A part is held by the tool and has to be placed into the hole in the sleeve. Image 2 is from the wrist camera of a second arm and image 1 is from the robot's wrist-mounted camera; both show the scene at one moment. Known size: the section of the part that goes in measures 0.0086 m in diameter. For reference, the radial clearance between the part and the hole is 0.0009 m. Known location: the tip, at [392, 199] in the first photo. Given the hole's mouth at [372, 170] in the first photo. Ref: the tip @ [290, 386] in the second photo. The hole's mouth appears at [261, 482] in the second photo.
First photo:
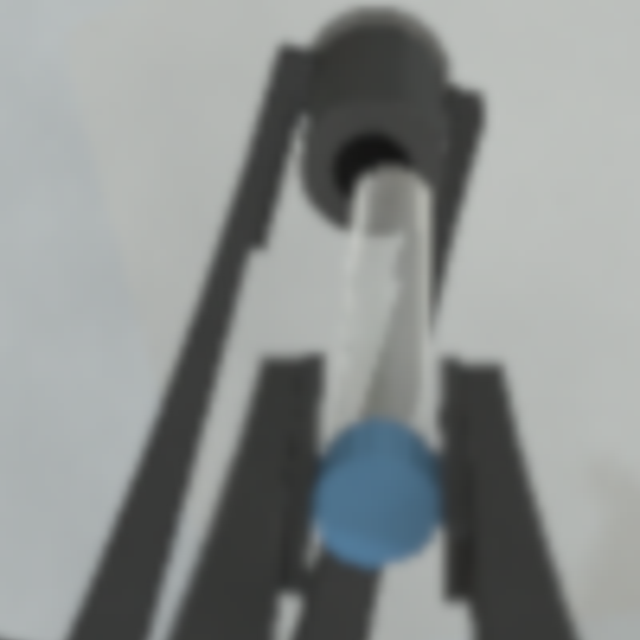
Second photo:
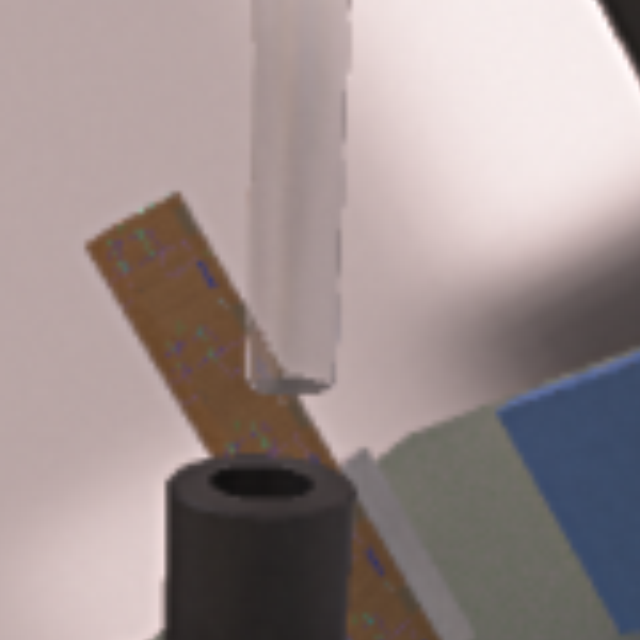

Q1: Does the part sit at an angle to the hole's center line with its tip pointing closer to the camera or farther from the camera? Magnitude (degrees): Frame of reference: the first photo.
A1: Farther, 1.5°
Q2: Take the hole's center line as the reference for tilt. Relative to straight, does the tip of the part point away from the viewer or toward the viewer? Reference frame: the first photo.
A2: away
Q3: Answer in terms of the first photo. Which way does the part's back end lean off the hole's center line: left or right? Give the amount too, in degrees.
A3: Left, 1.0°
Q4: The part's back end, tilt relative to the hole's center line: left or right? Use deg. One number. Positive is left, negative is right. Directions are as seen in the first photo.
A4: 1.0
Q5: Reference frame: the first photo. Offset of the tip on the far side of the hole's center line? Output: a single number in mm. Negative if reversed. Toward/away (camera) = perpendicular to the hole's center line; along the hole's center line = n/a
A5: 0
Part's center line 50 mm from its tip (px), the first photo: [382, 404]
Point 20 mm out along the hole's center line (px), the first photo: [370, 238]
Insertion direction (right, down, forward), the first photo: [0.08, -0.39, 0.92]
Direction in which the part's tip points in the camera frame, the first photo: [0.09, -0.37, 0.92]
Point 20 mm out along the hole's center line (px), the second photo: [270, 277]
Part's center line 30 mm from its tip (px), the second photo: [300, 55]
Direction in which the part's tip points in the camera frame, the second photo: [0.00, 0.94, 0.34]
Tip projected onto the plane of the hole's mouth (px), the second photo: [285, 480]
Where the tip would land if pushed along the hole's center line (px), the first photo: [393, 169]
